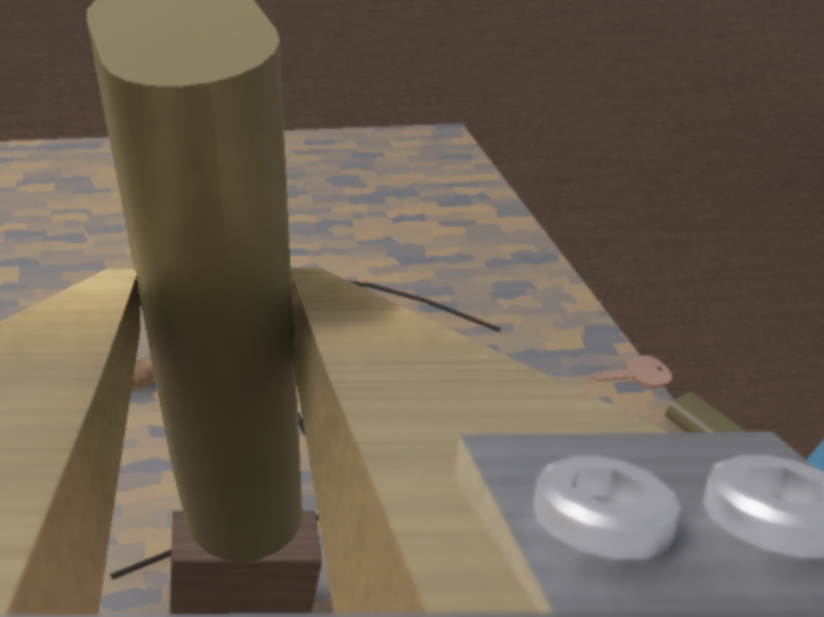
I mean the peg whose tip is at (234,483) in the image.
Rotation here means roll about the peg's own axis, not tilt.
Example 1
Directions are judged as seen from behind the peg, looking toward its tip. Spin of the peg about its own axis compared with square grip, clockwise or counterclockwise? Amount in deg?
counterclockwise, 13°
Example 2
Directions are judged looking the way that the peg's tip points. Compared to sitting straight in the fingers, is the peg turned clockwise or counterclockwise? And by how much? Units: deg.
counterclockwise, 13°
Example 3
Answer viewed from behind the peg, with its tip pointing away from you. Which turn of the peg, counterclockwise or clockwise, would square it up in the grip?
clockwise
